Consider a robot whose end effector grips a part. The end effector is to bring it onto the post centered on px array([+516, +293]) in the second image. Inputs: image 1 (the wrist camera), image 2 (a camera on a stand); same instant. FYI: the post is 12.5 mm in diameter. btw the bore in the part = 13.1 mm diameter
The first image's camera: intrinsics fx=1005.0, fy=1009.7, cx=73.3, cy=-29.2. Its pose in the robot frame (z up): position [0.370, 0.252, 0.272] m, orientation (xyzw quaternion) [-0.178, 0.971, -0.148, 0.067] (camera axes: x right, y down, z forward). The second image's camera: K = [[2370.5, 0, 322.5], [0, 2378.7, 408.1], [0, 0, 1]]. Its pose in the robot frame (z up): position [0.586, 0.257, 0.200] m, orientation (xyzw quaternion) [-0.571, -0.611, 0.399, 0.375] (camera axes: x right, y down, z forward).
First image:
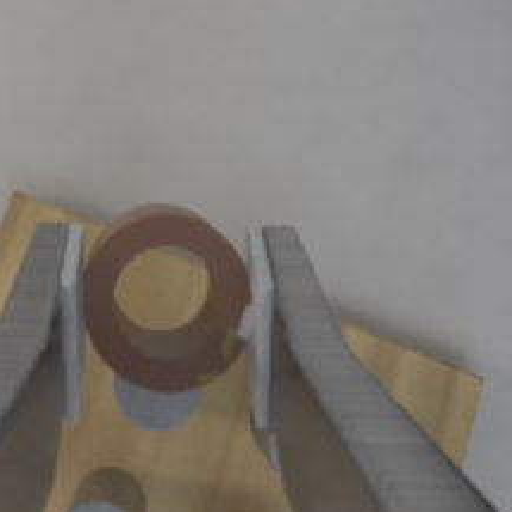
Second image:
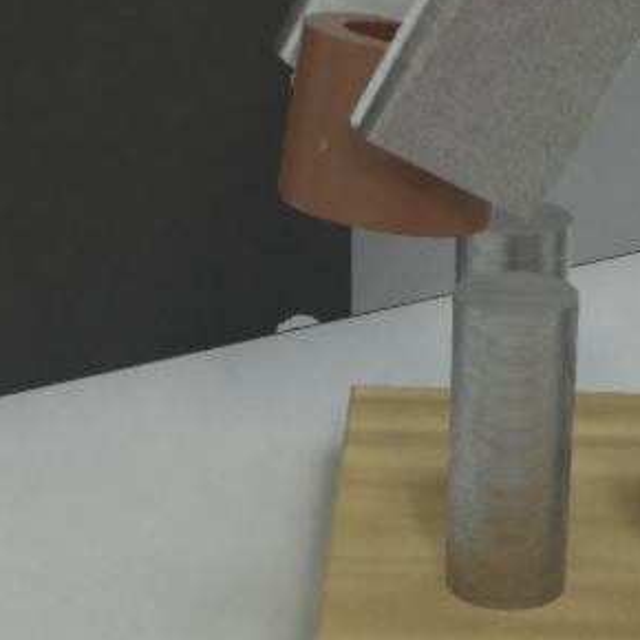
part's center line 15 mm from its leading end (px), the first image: (167,300)
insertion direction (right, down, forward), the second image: [0.00, 0.92, 0.40]
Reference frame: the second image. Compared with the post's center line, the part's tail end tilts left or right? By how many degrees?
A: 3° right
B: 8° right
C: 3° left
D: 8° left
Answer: B
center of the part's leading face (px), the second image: (384,207)
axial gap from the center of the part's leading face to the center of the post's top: 10.0 mm
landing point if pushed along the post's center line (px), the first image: (159,282)
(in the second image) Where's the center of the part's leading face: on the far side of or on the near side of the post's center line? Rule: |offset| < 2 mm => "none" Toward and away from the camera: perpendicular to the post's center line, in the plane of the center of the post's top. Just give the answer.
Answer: near side
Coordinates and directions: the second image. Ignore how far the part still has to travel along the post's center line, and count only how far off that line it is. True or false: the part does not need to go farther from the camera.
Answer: False
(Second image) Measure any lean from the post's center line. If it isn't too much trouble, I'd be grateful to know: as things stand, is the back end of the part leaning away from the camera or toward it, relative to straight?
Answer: Away
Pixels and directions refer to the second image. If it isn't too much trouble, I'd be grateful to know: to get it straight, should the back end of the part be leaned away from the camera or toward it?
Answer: Toward
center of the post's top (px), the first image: (157,382)
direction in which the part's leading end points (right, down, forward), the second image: [-0.15, 0.94, 0.31]
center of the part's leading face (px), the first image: (160,280)
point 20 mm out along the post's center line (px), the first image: (157,395)
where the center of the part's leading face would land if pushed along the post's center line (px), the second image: (383,305)
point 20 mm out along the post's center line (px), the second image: (523,96)
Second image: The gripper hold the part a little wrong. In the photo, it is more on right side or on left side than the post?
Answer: Left side
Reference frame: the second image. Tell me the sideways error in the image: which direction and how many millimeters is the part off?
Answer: Left, 13.0 mm
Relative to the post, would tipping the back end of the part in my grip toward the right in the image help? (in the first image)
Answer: No
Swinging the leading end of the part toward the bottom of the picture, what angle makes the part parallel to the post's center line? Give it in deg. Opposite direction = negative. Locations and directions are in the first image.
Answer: 10
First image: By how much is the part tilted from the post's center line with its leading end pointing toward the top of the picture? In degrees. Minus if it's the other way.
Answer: 10
